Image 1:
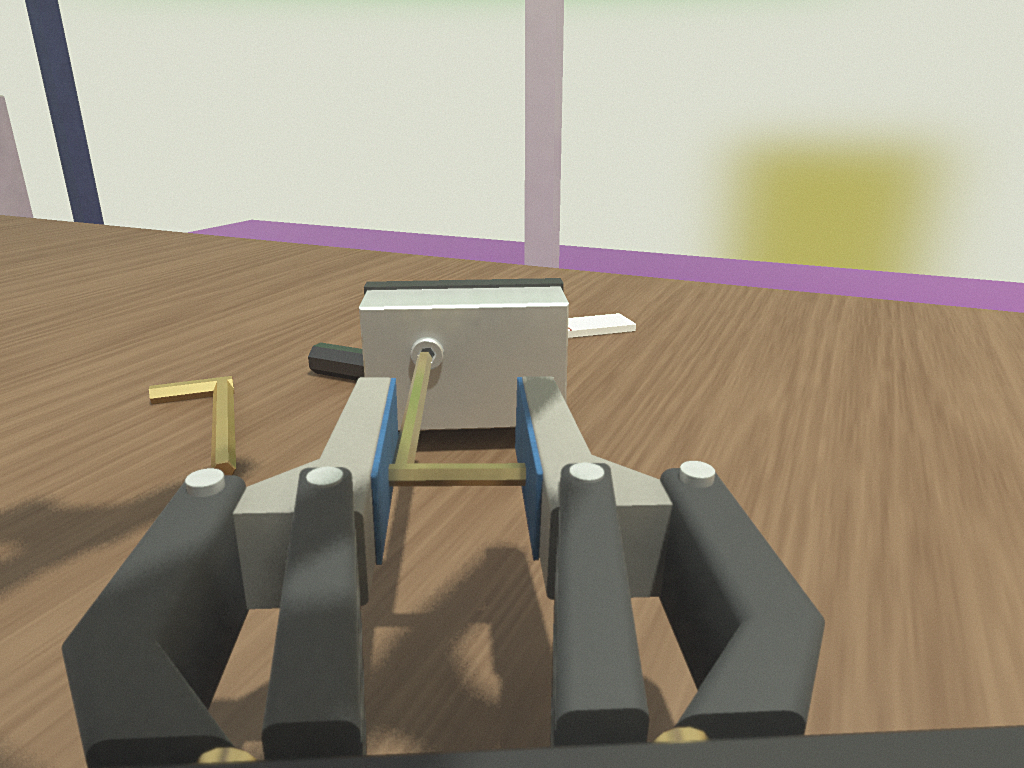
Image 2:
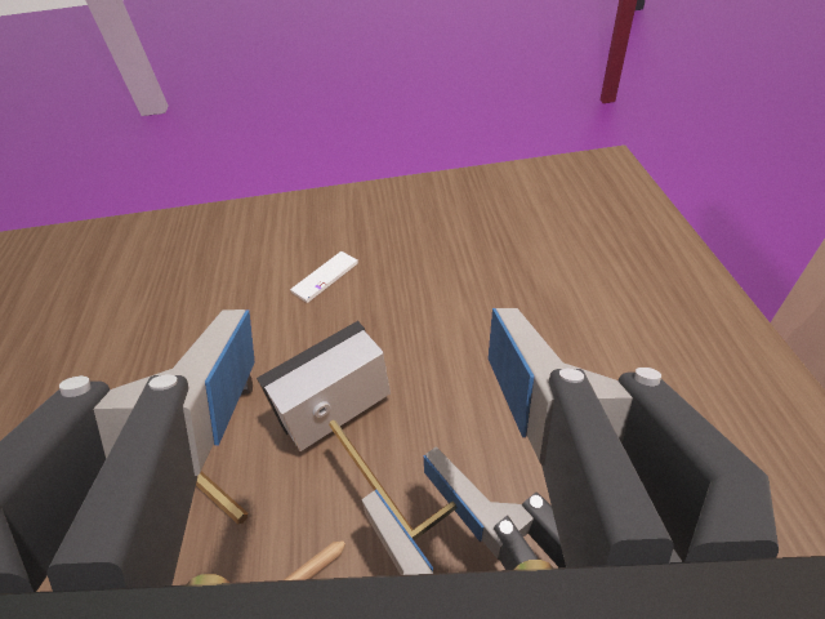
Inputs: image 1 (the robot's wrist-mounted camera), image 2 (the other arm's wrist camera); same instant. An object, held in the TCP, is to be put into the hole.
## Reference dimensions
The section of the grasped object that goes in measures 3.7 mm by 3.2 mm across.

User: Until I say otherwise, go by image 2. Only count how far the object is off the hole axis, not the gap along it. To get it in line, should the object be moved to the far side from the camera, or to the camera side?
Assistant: To the far side from the camera, 3 mm.

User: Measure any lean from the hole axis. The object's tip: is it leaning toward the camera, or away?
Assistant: away
